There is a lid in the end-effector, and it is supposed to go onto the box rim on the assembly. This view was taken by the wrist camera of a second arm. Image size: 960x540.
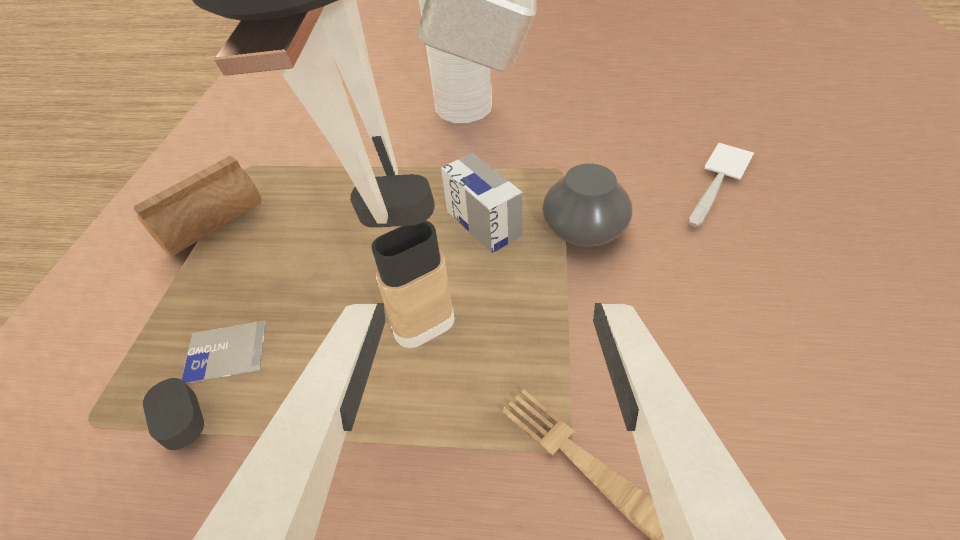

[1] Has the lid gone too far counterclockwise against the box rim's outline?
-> No

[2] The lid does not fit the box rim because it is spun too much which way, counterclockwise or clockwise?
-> clockwise

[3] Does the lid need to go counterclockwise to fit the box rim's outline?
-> Yes

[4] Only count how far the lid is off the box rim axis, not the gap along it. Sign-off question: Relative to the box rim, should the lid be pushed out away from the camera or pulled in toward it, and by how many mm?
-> In toward the camera, 4.2 mm

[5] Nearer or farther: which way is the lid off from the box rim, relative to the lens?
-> Farther

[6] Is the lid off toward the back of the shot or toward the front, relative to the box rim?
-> Toward the back

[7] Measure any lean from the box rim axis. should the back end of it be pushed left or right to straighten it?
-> right

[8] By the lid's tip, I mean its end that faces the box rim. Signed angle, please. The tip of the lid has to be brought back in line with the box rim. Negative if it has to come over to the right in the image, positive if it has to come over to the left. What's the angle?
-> 5°

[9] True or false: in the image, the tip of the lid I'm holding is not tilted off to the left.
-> True

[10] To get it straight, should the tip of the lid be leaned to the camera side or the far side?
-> Lean it 2° to the camera side.

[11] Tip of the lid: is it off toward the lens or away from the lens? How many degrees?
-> Away from the lens, 2°

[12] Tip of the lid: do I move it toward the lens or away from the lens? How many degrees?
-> Toward the lens, 2°
